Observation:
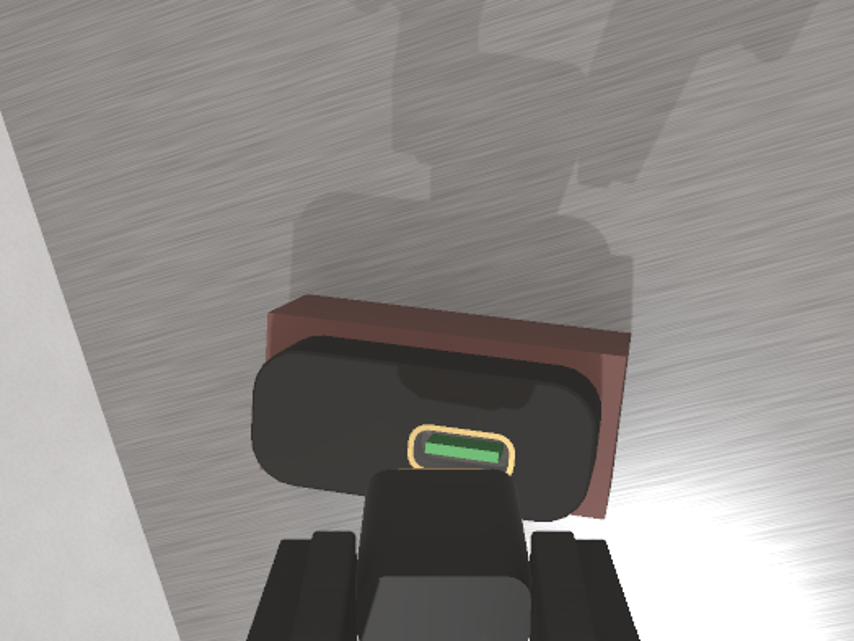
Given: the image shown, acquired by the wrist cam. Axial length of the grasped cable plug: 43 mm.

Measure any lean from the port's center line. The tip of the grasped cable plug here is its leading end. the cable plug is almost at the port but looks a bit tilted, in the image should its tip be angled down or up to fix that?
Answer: its tip should be angled down.
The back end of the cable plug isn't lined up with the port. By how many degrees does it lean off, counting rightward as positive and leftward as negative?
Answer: +11.5°
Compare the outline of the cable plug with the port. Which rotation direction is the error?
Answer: Counterclockwise
